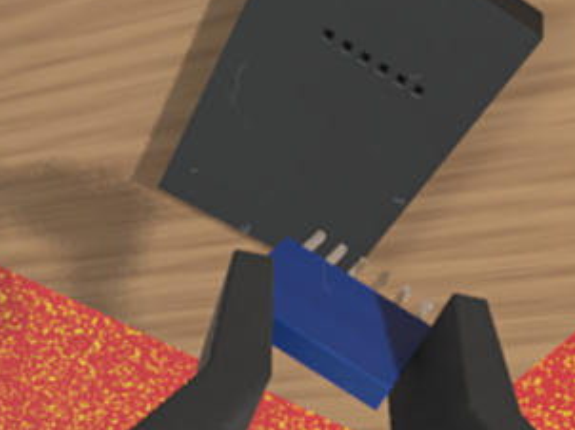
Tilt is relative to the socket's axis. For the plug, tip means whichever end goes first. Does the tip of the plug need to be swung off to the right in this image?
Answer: No.

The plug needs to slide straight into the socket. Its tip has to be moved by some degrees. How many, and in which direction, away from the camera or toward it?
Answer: 9 degrees, toward the camera.

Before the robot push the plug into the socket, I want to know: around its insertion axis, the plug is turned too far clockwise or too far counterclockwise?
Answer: Too far counterclockwise

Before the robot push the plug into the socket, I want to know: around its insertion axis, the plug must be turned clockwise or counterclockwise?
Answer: Clockwise

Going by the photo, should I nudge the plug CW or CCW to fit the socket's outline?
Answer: Nudge it 11° CW.

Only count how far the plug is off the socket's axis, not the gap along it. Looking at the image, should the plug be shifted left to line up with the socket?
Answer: Yes

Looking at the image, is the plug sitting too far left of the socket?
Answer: No

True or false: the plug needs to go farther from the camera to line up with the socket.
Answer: False
